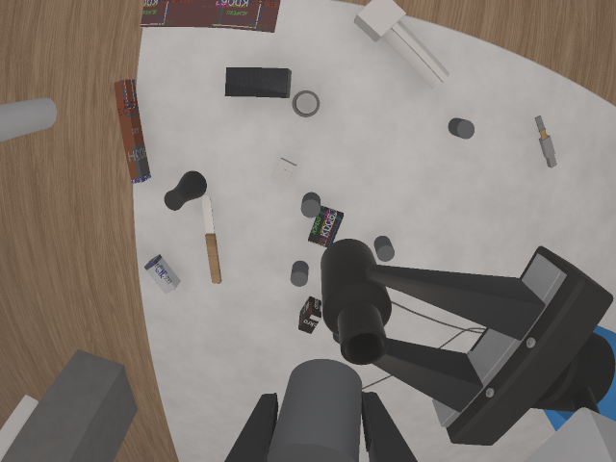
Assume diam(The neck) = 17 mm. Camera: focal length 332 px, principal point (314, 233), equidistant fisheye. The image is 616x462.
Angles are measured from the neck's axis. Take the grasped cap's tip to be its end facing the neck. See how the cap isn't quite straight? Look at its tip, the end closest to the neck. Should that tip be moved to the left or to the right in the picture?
Left
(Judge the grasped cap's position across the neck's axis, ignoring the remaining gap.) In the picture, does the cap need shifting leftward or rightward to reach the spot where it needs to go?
It needs shifting rightward.
